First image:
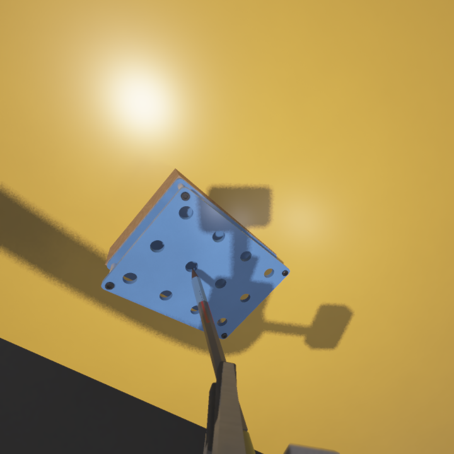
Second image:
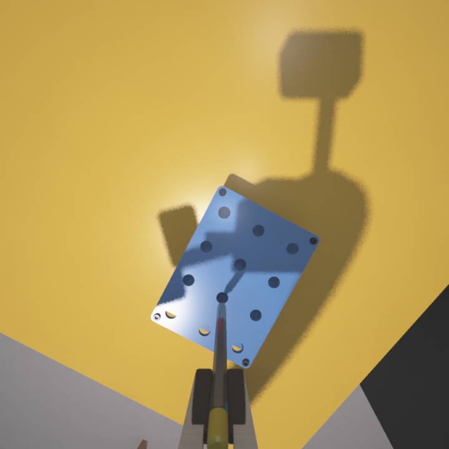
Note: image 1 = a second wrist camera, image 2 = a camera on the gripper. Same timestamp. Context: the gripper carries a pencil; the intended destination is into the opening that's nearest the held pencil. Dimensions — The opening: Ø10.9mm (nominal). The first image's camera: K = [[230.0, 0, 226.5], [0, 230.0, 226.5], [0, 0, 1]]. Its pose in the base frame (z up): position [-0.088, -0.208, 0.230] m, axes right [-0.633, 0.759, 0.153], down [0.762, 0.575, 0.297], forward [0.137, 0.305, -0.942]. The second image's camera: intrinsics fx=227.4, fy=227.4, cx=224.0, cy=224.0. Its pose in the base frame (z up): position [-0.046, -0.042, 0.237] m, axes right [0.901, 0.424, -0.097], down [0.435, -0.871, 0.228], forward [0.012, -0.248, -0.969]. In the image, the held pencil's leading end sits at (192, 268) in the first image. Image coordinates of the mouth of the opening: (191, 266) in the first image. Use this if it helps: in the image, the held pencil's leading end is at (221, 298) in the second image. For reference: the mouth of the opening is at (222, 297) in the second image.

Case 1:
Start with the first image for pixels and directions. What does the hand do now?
It's lined up and straight, so slide it straight in.
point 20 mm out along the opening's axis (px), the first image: (195, 281)
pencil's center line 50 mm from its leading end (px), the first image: (204, 311)
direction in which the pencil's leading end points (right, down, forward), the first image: [-0.29, -0.41, 0.86]
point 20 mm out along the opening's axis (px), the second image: (221, 307)
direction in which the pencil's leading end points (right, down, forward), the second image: [0.00, -0.06, 1.00]
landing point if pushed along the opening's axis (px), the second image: (221, 297)
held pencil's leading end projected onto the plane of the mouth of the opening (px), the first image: (191, 266)

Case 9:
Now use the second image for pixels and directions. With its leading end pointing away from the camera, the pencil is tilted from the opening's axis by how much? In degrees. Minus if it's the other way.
0
